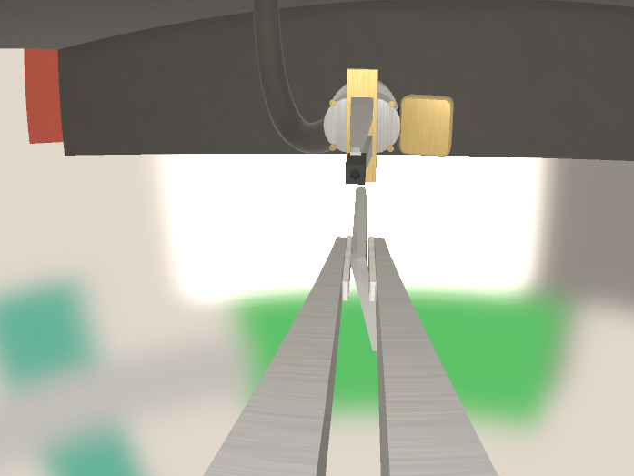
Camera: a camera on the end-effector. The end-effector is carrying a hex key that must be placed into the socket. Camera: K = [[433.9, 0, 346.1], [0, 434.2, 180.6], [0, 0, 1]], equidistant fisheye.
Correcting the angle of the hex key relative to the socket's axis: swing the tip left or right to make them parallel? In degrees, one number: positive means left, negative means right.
-0.8
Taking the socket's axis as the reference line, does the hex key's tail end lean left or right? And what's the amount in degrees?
0.8 degrees right
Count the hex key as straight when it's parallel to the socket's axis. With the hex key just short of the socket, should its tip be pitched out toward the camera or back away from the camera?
Out toward the camera
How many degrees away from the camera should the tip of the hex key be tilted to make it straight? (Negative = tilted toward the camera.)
-3.4°
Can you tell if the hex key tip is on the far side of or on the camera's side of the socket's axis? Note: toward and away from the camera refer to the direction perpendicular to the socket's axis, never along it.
Far side
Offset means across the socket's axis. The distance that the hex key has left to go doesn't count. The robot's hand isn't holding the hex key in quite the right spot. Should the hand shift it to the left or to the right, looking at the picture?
It should shift it to the left.
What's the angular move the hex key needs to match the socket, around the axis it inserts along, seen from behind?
13.6 degrees clockwise
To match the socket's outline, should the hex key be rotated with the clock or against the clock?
with
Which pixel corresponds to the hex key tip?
(361, 191)
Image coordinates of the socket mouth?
(355, 174)
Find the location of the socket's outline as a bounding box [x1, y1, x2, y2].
[350, 169, 360, 179]
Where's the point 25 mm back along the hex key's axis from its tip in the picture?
(360, 207)
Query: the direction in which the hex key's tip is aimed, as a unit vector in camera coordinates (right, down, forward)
[0.04, -0.22, 0.97]
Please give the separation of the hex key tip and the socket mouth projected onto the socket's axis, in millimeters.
2.1
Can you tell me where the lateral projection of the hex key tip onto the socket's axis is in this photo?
(355, 175)
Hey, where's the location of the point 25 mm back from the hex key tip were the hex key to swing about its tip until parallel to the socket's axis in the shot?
(359, 210)
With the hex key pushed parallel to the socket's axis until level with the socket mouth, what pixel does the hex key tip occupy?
(361, 189)
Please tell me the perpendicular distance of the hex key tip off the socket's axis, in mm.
7.4
